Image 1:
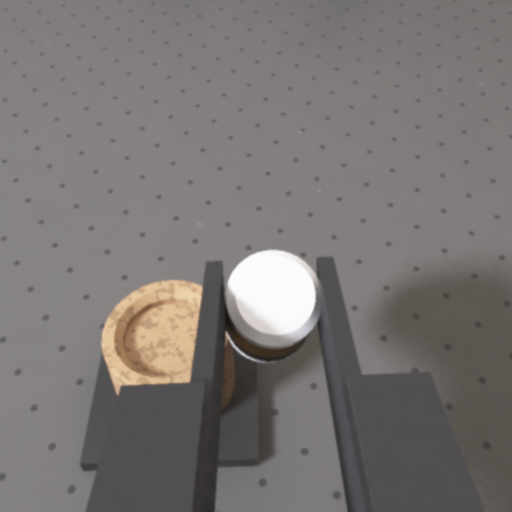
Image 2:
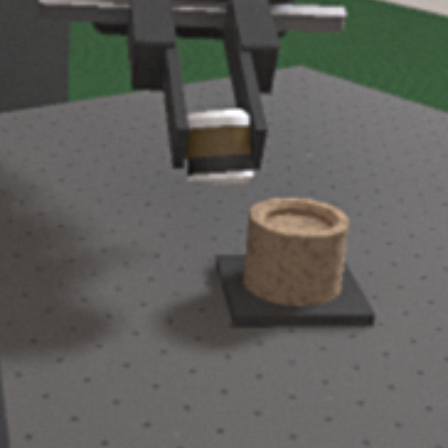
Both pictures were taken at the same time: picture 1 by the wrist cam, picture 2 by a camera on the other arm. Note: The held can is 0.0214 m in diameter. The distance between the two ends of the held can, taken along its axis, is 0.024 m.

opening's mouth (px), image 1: [166, 330]
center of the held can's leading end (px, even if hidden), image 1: [266, 320]
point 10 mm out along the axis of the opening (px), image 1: [161, 308]
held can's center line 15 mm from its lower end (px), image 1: [272, 304]
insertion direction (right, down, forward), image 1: [0.00, 0.74, 0.67]
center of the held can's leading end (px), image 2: [220, 184]
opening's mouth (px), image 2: [299, 215]
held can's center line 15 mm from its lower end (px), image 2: [217, 139]
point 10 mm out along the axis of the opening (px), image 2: [301, 188]
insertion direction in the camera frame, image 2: [-0.08, 0.93, 0.35]
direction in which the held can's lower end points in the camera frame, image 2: [0.07, 1.00, 0.01]
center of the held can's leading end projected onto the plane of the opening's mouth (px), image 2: [218, 210]
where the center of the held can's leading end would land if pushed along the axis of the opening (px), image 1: [267, 341]

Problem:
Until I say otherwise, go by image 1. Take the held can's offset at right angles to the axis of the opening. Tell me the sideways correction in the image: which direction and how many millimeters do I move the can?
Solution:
Left, 25.7 mm

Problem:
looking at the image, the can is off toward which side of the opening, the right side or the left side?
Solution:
the right side

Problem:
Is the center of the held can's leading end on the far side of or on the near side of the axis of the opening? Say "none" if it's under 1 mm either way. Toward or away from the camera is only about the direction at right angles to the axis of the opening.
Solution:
near side

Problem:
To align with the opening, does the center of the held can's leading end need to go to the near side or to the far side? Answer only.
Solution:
far side

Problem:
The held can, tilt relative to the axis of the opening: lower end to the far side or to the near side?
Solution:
far side

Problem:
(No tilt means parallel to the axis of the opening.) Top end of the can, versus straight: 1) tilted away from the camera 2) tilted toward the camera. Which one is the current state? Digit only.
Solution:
2

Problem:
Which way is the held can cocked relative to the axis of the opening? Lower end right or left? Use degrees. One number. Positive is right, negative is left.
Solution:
-2

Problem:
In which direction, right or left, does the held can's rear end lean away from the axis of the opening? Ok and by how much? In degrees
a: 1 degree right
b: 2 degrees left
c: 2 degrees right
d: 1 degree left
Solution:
c
